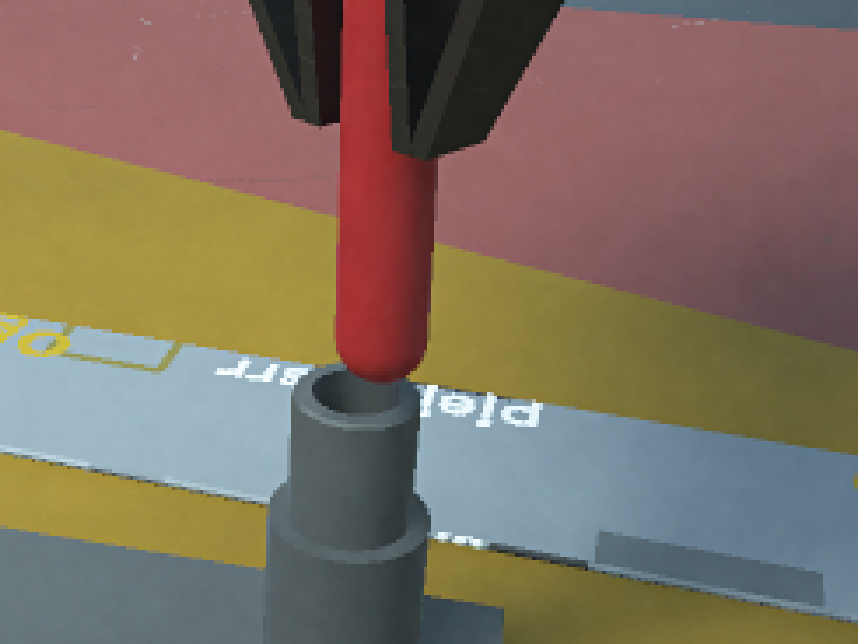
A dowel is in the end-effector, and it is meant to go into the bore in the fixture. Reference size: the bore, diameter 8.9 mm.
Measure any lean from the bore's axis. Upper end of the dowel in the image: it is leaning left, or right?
left
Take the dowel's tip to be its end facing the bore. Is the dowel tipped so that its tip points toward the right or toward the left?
Its tip points toward the right.
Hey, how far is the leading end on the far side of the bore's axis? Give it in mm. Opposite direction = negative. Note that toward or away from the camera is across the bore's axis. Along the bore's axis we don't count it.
-4.1
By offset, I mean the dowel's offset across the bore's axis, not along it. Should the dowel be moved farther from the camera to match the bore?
Yes
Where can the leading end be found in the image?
(379, 377)
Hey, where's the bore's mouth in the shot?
(356, 391)
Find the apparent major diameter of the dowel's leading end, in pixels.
42
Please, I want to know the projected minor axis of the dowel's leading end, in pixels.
20
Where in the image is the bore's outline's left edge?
(311, 388)
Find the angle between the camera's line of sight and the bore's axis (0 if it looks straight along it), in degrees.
60
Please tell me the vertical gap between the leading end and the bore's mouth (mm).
4.2
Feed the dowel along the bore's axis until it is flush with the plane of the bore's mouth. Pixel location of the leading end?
(376, 414)
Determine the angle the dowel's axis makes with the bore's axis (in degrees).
2
